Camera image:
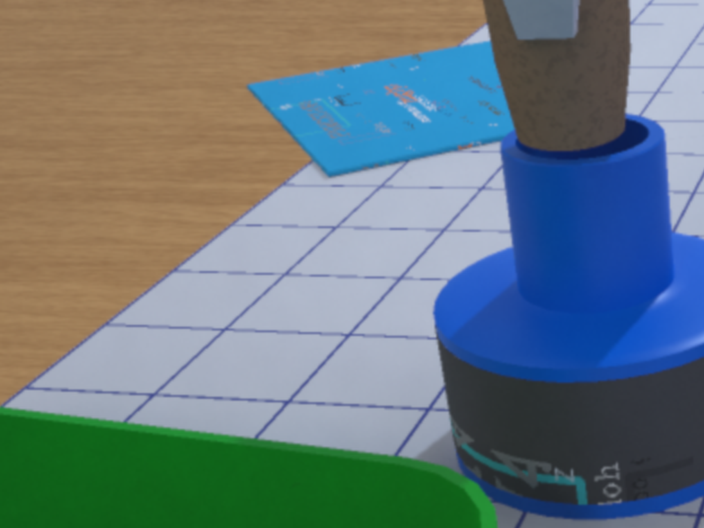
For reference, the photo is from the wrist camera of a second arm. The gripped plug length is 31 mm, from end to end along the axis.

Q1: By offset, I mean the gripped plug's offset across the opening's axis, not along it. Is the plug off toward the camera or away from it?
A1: toward
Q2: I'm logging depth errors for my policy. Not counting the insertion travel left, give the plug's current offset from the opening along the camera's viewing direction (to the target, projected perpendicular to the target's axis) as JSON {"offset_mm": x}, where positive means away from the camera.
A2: {"offset_mm": -3.8}
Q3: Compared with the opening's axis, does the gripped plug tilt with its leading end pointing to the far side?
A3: Yes
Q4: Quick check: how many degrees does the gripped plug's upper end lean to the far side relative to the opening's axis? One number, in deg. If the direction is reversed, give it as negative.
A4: -3
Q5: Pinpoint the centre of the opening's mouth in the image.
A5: (582, 136)
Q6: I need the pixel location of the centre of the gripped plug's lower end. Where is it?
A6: (570, 130)
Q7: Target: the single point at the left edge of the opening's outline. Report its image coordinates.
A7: (515, 142)
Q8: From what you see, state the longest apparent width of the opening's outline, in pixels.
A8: 134
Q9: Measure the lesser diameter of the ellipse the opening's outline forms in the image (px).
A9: 42
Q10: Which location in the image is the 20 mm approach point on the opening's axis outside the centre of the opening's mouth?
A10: (573, 40)
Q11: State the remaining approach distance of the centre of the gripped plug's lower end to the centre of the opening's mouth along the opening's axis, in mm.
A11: 2.9 mm
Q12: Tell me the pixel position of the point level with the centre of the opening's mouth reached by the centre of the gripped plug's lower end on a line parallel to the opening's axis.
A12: (572, 143)
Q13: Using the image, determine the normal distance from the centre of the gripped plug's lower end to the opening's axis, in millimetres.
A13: 4.5
